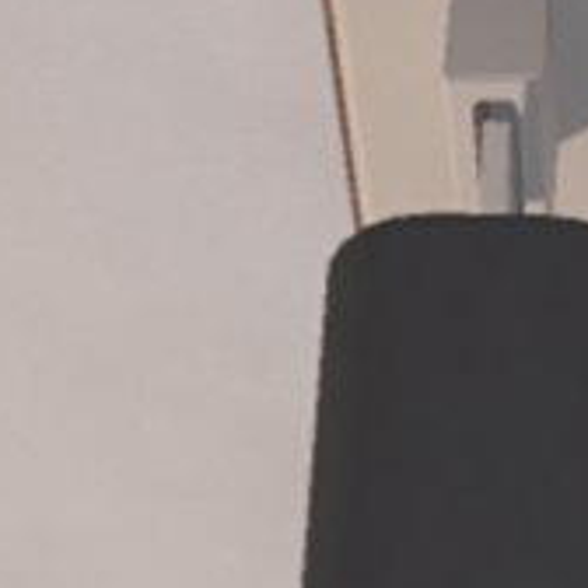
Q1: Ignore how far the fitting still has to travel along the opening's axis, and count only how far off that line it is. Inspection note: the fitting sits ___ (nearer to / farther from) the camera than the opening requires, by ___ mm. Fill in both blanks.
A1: Nearer to, 1.5 mm
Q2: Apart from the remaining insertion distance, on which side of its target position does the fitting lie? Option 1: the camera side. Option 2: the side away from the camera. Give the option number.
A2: 1
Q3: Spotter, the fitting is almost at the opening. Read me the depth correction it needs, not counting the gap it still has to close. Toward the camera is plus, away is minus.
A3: -1.5 mm
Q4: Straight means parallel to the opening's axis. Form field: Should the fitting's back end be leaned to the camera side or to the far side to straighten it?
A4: The back end should be leaned 8° to the camera side.
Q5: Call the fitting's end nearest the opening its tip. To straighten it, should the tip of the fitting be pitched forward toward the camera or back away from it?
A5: The tip should be pitched back away from the camera.
